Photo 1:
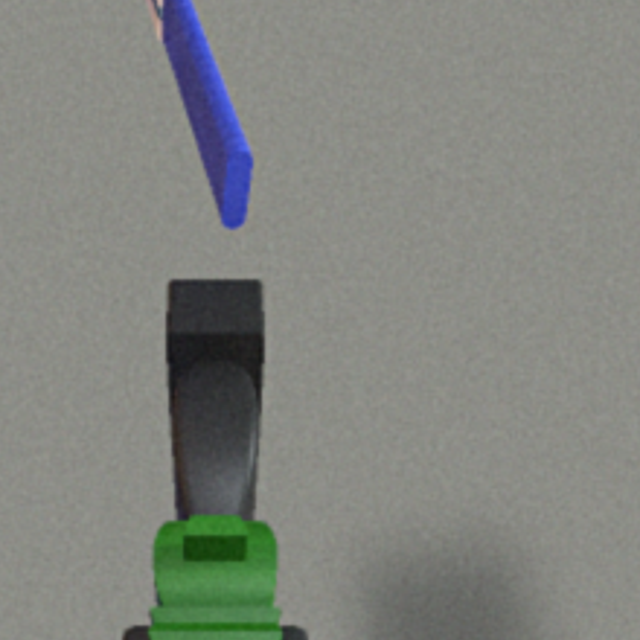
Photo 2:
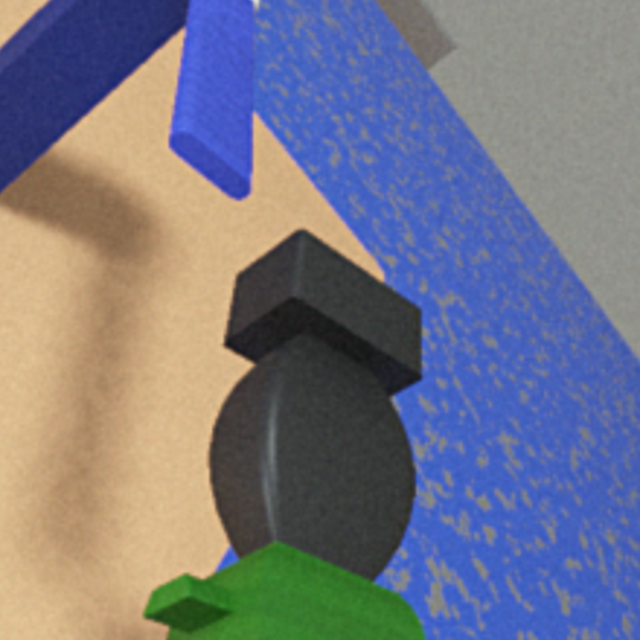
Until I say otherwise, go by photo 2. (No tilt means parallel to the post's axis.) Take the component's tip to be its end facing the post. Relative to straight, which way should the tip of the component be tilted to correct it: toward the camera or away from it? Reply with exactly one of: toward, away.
away
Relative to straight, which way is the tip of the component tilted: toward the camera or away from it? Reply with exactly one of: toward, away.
toward
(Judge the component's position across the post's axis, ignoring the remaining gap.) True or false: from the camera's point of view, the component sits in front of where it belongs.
False
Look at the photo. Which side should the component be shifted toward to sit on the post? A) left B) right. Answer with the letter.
A
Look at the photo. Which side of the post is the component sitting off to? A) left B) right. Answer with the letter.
B
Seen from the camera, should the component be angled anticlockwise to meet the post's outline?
No
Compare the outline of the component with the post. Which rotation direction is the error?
Counterclockwise
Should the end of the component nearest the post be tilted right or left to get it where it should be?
left
